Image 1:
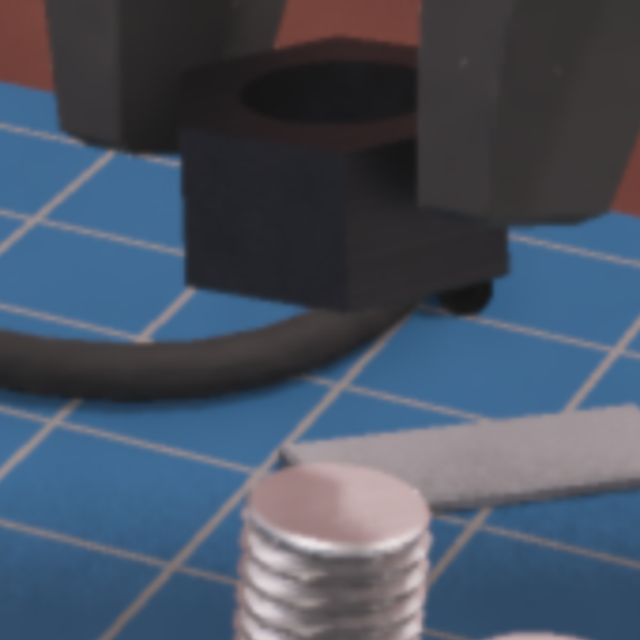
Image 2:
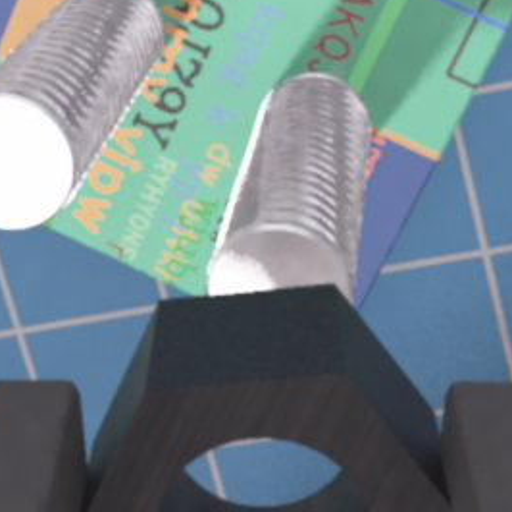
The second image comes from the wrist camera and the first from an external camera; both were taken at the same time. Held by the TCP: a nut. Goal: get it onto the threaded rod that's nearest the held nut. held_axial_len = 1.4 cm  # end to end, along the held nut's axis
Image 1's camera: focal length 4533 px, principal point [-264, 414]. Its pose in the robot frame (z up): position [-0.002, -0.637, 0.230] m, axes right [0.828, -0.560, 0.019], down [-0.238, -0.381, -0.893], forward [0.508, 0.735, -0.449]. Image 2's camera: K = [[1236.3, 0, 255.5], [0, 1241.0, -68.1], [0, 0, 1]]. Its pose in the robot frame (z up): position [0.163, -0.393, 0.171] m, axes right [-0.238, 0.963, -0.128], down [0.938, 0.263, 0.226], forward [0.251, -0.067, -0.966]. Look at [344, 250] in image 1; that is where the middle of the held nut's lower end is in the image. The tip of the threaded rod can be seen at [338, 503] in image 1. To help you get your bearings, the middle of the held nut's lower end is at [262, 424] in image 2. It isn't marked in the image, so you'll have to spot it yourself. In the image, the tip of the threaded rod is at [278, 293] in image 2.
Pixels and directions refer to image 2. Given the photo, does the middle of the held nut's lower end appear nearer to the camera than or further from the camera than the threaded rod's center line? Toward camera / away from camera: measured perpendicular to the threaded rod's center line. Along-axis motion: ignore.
nearer
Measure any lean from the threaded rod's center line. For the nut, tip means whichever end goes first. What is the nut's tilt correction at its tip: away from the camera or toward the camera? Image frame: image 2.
The tip needs 2° toward the camera.
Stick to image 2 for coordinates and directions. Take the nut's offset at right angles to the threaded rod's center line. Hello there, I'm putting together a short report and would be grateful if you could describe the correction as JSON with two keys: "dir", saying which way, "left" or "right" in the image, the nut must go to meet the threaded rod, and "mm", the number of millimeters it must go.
{"dir": "left", "mm": 1}
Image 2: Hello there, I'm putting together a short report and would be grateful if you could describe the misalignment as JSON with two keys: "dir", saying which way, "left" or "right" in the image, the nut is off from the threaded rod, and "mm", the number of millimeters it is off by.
{"dir": "right", "mm": 1}
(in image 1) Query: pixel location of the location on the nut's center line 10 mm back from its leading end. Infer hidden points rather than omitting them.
[341, 134]
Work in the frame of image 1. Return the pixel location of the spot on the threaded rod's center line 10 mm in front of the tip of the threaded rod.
[347, 396]
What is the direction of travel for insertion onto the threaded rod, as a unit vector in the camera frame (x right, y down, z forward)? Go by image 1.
[-0.02, 0.89, 0.45]
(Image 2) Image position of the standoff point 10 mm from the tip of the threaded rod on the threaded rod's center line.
[267, 346]
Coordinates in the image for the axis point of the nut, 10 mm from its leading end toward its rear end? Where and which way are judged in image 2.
[262, 502]
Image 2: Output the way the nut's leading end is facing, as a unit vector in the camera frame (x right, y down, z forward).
[0.01, -0.22, 0.98]
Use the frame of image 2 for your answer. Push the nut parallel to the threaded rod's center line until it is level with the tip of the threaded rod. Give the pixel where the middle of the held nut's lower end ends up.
[289, 289]
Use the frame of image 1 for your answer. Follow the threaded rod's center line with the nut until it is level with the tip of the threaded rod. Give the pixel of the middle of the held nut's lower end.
[323, 500]
